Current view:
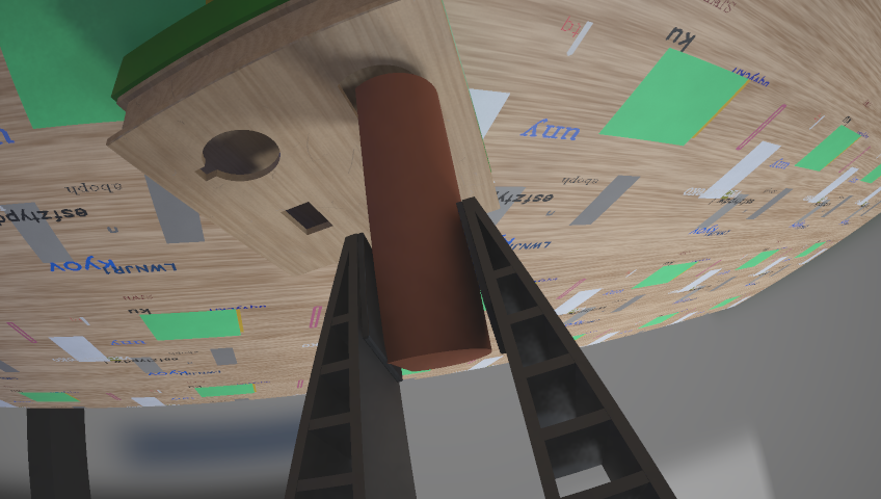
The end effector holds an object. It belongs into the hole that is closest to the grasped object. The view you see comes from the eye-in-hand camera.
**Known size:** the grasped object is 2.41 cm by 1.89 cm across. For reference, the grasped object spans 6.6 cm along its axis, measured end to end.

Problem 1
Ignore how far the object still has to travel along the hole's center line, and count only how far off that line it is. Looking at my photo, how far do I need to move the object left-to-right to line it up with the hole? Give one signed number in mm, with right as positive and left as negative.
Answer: -3.7 mm

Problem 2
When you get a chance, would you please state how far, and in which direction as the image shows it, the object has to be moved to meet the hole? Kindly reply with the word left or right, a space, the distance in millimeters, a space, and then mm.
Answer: left 3.7 mm

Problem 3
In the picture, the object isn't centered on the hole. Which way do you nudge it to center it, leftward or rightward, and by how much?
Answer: Leftward, 3.7 mm

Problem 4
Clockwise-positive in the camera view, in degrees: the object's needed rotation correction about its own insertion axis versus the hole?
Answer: -2°

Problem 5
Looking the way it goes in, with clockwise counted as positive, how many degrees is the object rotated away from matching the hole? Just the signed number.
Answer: +2

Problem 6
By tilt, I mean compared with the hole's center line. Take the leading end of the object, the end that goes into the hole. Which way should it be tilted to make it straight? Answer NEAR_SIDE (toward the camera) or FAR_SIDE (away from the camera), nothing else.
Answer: FAR_SIDE

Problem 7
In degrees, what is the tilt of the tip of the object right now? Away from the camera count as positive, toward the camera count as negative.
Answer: -4°

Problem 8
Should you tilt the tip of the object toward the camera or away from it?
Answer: away

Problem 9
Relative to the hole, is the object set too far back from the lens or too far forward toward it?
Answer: Too far forward toward the lens, 0.9 mm.

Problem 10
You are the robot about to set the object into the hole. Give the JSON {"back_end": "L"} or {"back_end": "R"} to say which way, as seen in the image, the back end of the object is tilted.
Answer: {"back_end": "L"}
